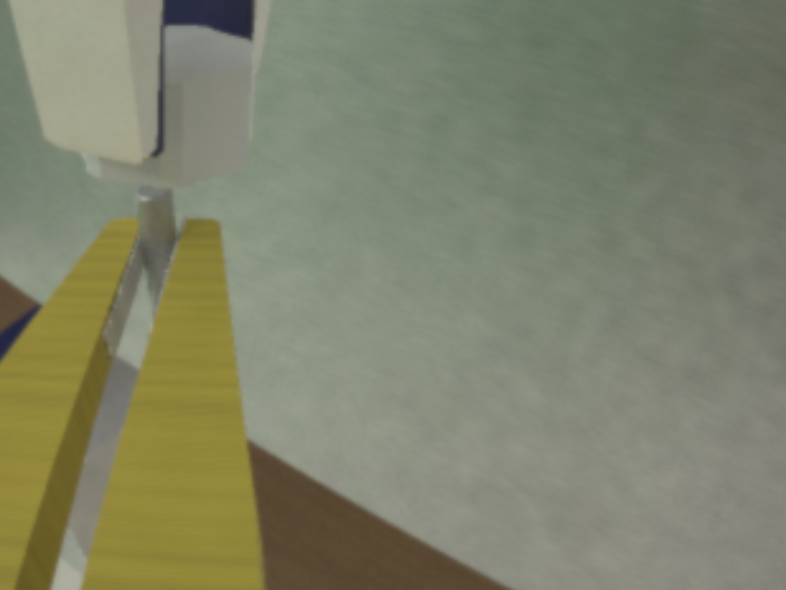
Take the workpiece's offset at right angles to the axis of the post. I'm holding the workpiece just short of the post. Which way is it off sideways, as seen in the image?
Right.
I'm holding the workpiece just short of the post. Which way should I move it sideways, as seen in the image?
Left.
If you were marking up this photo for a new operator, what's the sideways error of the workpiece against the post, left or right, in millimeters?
Right, 3 mm
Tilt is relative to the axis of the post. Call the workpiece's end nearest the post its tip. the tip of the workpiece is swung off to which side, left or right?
left
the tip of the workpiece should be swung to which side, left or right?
right
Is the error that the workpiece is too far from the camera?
No
